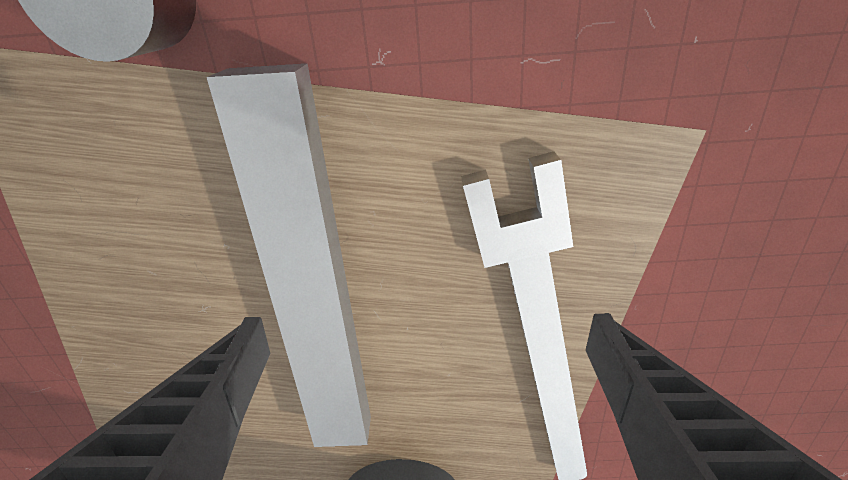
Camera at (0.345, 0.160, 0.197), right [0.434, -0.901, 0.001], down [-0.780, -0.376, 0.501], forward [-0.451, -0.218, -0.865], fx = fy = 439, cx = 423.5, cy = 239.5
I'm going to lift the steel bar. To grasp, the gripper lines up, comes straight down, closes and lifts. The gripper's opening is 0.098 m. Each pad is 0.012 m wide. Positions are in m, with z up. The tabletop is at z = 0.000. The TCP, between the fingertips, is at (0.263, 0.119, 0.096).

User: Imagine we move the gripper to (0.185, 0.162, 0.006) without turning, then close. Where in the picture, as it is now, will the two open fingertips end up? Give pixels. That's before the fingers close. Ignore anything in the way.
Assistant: (201, 292) and (382, 290)

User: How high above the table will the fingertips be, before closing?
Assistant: 0.006 m

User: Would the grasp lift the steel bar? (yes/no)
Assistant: yes

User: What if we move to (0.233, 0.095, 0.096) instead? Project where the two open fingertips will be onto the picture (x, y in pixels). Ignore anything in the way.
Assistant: (309, 416) and (592, 413)

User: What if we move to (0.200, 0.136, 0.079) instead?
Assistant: (193, 399) and (442, 397)

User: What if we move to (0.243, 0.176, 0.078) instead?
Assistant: (99, 281) and (394, 278)

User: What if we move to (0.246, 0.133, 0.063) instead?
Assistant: (244, 291) and (503, 289)

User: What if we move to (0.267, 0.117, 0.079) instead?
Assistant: (292, 293) and (584, 290)

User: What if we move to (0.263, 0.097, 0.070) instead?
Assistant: (347, 307) and (615, 304)

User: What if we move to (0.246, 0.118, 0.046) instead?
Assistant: (293, 280) and (526, 278)

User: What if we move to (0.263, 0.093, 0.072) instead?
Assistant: (356, 314) and (626, 311)
